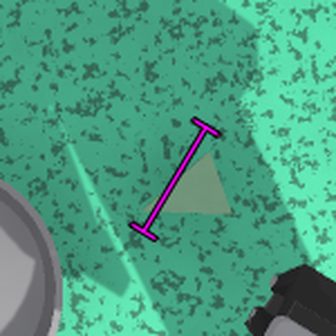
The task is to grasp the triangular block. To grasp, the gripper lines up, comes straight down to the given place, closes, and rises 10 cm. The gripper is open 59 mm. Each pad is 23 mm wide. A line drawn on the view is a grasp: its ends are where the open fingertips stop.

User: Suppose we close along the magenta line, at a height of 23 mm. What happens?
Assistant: It's held firmly, and lifts cleanly.
